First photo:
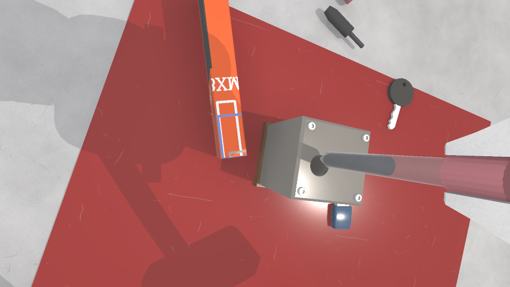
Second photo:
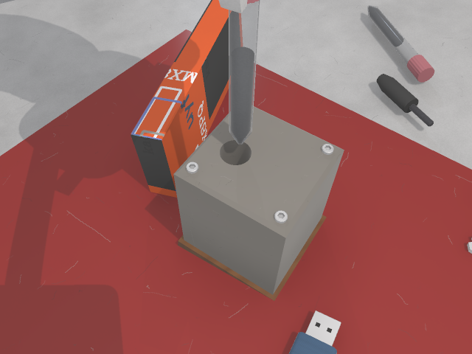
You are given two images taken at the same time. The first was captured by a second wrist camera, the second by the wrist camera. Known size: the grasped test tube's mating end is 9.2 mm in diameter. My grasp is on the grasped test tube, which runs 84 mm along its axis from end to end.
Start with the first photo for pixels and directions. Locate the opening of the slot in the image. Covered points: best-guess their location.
x=319, y=165
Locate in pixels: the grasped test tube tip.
x=321, y=158
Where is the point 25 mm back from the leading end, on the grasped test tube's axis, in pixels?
x=351, y=161
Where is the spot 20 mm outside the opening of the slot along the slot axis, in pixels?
x=341, y=168
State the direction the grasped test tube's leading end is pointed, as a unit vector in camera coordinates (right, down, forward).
[-0.31, -0.02, 0.95]
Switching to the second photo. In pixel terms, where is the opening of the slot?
x=235, y=152
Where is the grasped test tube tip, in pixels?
x=240, y=142
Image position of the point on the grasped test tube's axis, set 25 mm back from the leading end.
x=241, y=100
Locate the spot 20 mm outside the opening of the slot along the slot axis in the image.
x=236, y=119
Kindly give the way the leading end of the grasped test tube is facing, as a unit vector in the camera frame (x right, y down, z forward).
[-0.01, 0.56, 0.83]
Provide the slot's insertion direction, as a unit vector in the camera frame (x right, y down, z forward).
[-0.02, 0.58, 0.82]
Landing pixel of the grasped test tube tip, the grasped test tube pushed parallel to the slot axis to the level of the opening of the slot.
x=240, y=145
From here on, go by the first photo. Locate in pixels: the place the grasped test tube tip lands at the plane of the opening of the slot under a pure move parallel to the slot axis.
x=320, y=158
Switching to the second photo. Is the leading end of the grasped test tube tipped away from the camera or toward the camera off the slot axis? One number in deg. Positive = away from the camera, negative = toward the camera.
+1
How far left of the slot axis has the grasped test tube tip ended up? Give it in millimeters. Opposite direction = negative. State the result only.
-1.8
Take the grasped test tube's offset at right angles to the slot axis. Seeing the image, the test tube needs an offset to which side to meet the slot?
The left
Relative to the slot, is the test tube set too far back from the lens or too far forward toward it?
Too far back from the lens, 3.9 mm.
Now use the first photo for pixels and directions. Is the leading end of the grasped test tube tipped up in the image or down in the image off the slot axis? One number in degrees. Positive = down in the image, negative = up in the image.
-1
